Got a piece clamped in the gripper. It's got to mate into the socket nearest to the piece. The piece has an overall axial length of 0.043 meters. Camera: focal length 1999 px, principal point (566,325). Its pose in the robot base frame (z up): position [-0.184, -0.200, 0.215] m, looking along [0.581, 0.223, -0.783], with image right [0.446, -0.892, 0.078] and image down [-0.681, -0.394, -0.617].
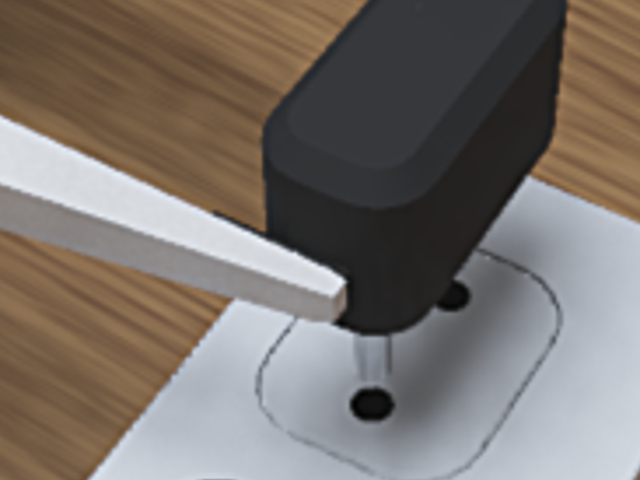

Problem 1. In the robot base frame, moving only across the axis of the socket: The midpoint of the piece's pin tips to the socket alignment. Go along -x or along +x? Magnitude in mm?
0.1 mm -x
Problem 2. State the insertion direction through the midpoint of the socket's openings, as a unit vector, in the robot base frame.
[0.00, 0.00, -1.00]
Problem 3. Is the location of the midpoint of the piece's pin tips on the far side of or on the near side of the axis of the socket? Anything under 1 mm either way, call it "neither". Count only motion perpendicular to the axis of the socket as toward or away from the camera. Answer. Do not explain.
neither
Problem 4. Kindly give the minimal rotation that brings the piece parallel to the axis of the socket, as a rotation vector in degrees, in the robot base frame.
[0, 0, 0]
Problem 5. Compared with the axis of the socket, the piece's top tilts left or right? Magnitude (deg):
0°
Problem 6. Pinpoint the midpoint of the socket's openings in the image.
(411,348)
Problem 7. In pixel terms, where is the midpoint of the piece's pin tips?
(413,313)
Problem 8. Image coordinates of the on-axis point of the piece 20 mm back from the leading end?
(416,200)
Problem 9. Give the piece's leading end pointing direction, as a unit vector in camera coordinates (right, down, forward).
[-0.08, 0.62, 0.78]
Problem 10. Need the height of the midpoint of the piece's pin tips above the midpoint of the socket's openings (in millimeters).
6.6
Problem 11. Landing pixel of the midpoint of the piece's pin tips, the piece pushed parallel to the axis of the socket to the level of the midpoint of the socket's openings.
(412,348)
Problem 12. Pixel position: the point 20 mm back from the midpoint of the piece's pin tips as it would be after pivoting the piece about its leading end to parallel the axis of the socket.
(416,200)
